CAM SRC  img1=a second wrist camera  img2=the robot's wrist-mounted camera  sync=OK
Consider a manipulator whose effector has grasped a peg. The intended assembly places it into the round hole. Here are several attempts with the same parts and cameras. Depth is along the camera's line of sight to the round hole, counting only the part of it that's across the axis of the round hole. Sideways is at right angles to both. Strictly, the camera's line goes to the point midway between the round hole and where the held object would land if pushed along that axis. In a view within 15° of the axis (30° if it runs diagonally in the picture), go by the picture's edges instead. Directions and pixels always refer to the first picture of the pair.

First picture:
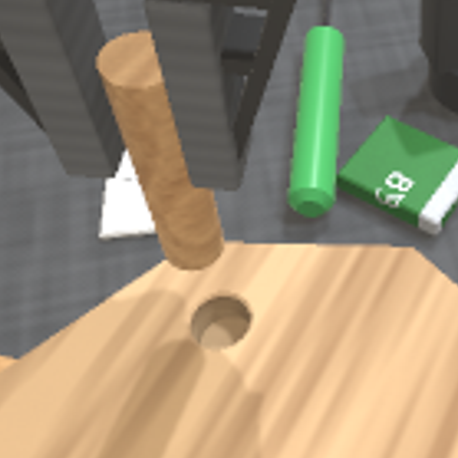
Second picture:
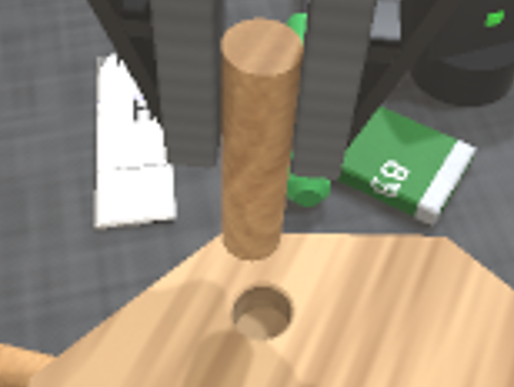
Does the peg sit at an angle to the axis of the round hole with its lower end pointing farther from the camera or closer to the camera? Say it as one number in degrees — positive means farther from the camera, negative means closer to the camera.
+2
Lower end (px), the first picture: (194, 246)
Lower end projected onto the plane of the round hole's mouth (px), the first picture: (214, 297)

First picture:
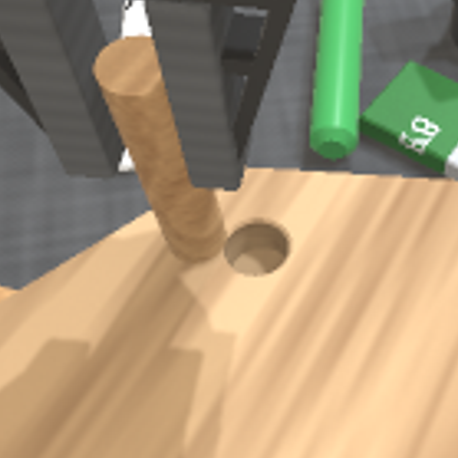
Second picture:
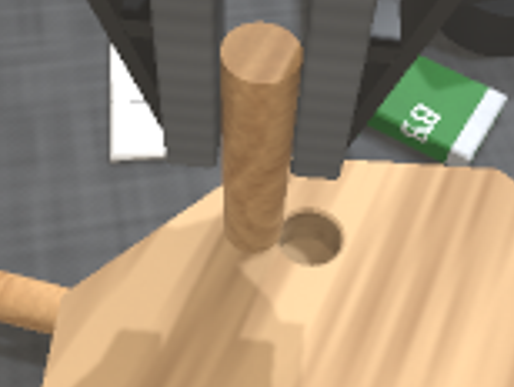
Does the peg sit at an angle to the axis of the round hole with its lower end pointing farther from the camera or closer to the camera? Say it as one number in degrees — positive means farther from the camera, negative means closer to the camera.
+3
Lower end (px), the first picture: (197, 237)
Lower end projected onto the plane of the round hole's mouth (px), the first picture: (198, 242)
